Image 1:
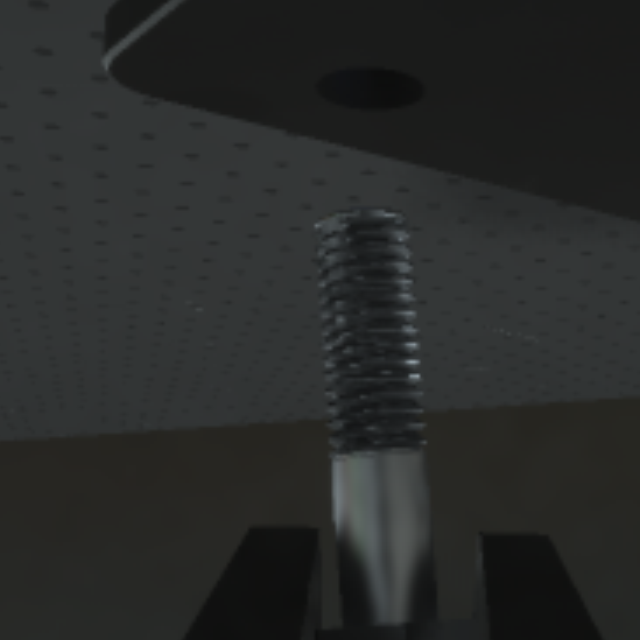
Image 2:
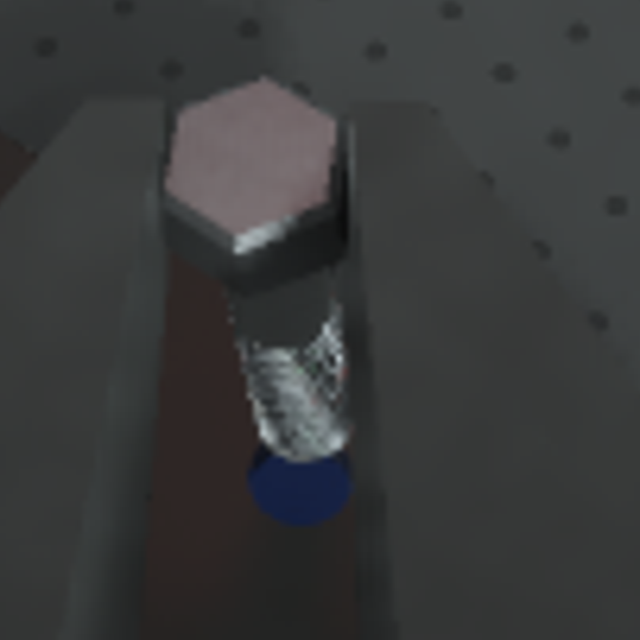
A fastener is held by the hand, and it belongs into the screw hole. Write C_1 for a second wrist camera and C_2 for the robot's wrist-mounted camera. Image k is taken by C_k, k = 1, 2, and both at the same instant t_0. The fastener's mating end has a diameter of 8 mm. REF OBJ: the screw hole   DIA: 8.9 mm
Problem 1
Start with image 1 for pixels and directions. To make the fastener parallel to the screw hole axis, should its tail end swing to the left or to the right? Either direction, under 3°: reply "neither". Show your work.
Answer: Leading end at (361, 221)
30 mm back along its center line: (388, 592)
If it were straight, that would be at (349, 593)
The difference has a component of 39.0 px to the right
At about 12.5 px/mm, that's 39.0 / 12.5 = 3.1 mm
Its tail end leans asin(3.1 / 30) = 6° that way, so its leading end points to the left
=> left
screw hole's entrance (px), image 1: (370, 89)
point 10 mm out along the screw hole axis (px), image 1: (366, 212)
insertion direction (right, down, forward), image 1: [0.03, -1.00, 0.02]
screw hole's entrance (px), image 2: (300, 476)
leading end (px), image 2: (306, 418)
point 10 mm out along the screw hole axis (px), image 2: (301, 422)
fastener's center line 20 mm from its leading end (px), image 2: (281, 297)
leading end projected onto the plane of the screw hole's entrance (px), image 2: (305, 476)
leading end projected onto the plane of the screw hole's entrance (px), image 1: (365, 89)
